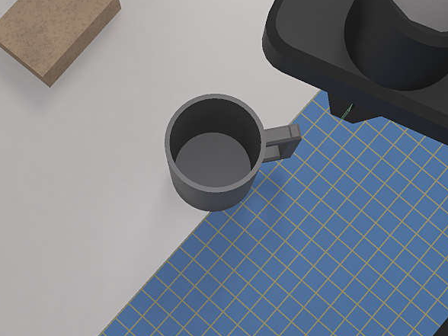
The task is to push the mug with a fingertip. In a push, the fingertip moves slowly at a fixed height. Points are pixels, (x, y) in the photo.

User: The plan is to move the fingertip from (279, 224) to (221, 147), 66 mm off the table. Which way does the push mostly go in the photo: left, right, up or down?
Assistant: up

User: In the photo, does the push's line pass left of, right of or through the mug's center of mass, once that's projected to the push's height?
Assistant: Through it

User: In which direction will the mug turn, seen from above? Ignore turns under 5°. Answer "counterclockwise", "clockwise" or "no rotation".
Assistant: no rotation
